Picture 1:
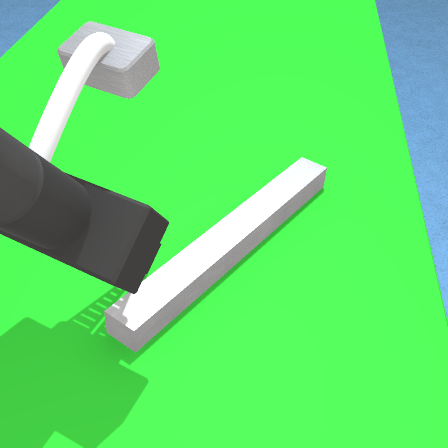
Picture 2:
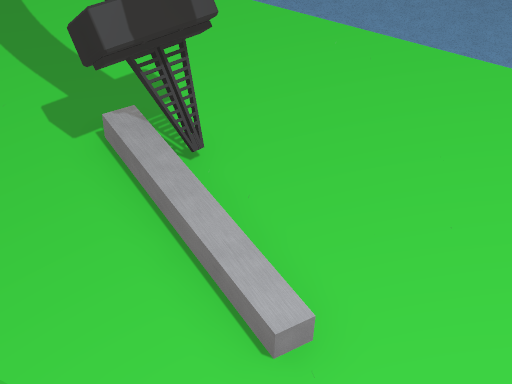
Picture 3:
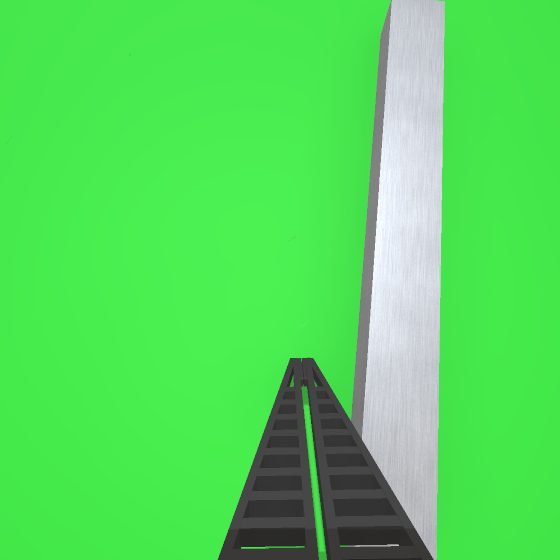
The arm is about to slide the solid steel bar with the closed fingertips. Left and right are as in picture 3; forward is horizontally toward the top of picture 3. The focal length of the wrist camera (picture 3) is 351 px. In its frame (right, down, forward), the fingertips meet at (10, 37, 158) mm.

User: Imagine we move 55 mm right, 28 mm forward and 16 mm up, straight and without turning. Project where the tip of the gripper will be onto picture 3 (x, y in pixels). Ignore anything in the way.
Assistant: (432, 292)

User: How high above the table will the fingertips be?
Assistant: 26 mm

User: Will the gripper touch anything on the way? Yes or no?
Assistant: Yes

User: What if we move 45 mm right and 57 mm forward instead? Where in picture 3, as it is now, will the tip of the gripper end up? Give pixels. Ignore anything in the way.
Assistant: (390, 242)

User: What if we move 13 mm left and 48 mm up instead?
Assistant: (271, 355)

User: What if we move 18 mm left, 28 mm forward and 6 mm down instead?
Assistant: (264, 303)

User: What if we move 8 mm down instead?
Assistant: (300, 362)
